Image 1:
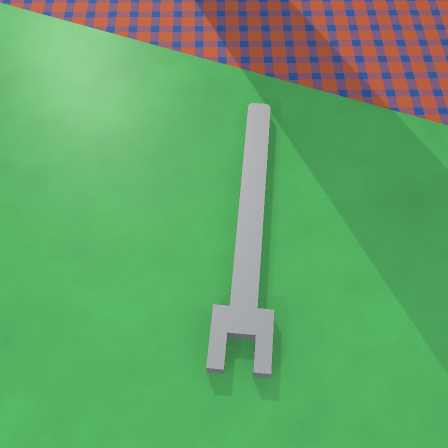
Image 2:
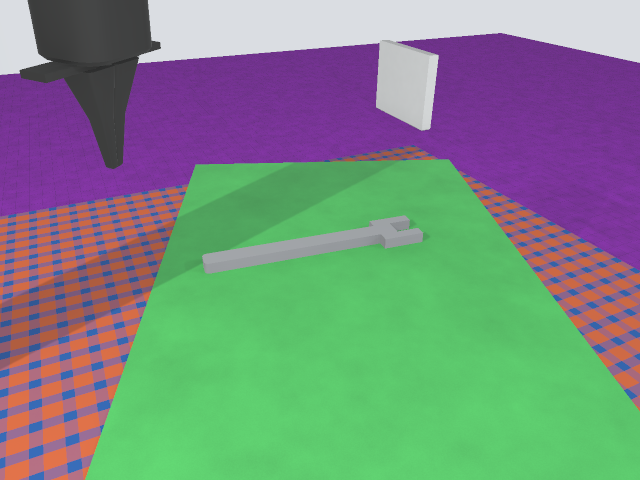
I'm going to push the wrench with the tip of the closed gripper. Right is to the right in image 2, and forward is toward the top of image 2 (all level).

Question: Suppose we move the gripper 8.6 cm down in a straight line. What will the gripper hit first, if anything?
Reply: Nothing
